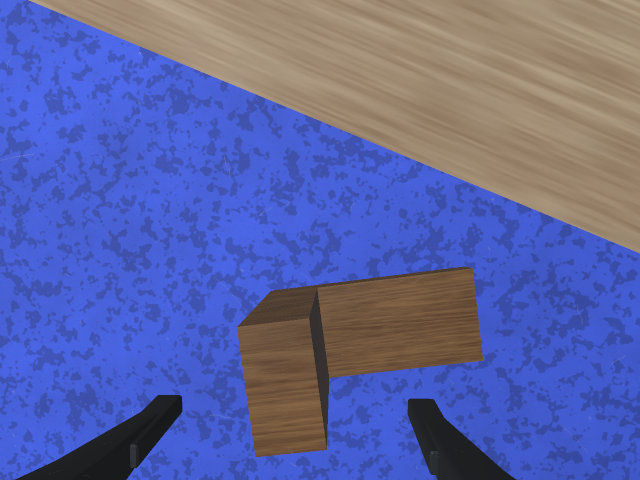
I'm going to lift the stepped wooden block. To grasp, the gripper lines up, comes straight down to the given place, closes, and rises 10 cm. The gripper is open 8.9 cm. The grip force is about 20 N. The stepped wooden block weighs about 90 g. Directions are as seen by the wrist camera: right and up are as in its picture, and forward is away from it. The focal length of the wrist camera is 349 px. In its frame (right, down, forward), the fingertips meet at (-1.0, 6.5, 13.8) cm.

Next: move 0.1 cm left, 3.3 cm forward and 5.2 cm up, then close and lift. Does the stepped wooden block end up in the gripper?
No.

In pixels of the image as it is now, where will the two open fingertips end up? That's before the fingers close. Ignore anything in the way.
(206, 267) and (387, 267)
